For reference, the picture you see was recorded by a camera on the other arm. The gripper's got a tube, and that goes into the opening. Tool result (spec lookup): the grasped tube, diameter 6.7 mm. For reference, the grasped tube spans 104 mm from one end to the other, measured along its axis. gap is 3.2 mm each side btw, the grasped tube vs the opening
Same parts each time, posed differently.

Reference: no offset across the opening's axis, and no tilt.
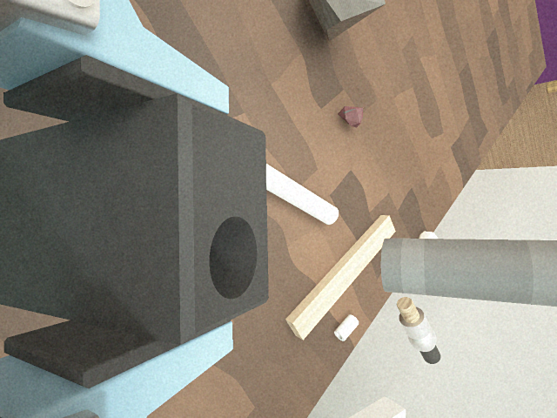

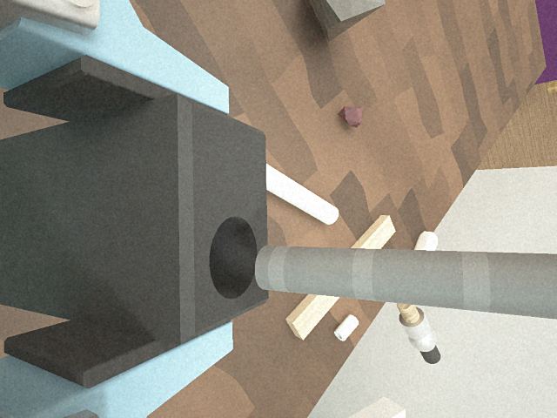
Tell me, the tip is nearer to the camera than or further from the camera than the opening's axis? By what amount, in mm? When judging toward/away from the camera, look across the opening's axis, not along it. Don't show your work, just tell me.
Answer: further, 1 mm
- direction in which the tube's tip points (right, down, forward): [-0.89, 0.03, 0.46]

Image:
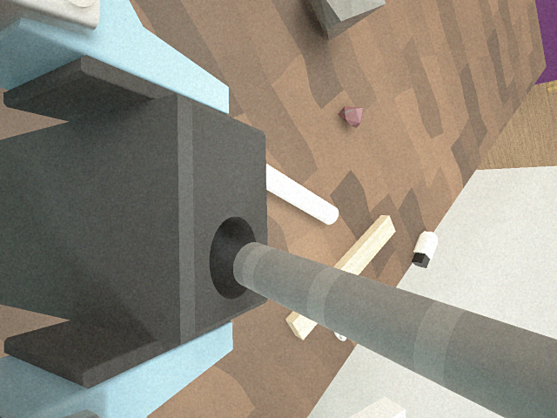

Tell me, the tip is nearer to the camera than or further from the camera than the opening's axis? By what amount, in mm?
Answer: nearer, 1 mm
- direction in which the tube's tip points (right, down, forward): [-0.68, -0.13, 0.73]

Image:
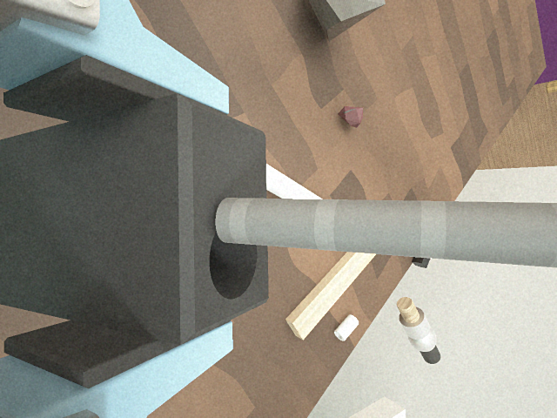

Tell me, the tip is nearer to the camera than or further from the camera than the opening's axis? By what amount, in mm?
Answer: nearer, 4 mm
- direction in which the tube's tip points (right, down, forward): [-0.93, -0.03, 0.37]

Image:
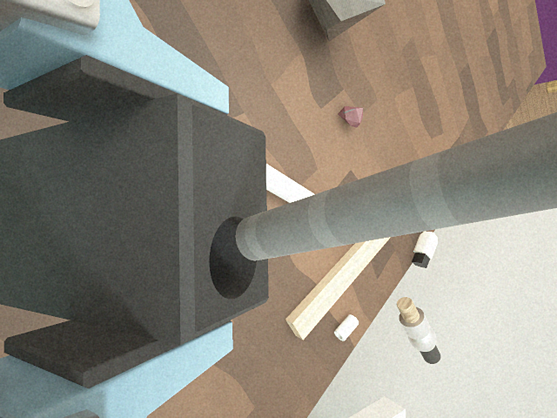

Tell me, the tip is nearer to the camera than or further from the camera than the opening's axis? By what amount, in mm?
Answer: nearer, 1 mm
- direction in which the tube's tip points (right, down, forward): [-0.67, 0.22, 0.71]

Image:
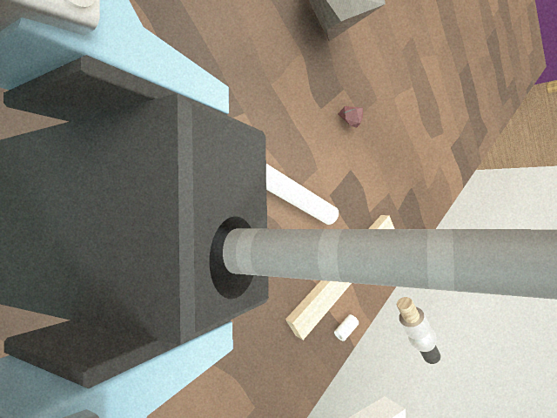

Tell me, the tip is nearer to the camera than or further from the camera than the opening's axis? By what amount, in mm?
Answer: nearer, 2 mm
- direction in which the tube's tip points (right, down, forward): [-0.89, 0.03, 0.46]

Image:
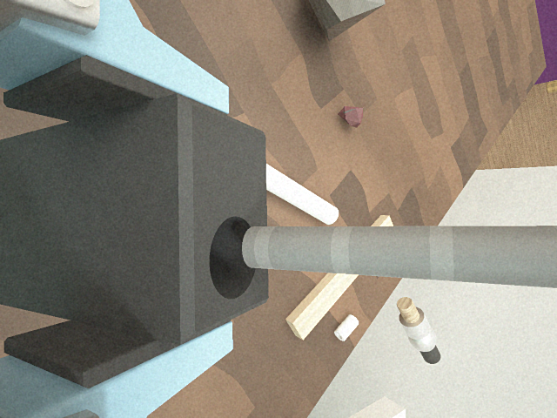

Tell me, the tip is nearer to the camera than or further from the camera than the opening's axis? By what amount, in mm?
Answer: further, 2 mm
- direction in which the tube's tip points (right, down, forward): [-0.89, 0.03, 0.46]
